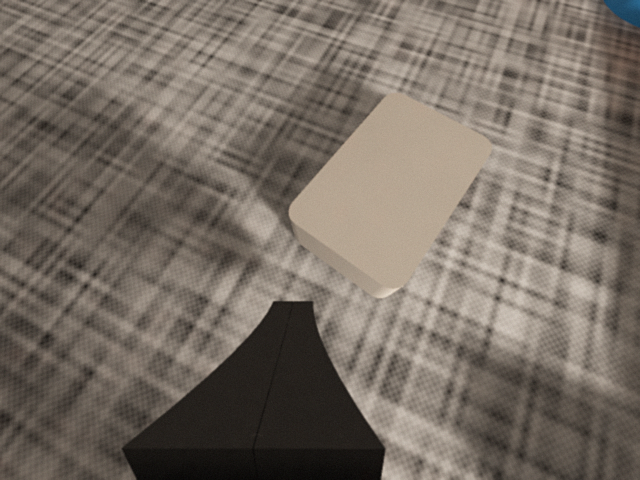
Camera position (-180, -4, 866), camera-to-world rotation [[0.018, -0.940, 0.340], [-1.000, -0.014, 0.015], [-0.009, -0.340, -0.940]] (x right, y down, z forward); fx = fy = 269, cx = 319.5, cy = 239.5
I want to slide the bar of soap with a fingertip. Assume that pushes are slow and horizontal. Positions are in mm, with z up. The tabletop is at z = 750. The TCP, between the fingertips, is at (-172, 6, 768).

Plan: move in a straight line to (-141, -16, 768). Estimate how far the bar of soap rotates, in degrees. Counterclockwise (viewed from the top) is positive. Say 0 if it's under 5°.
0

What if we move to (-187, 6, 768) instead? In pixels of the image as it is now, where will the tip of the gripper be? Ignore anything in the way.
(291, 358)
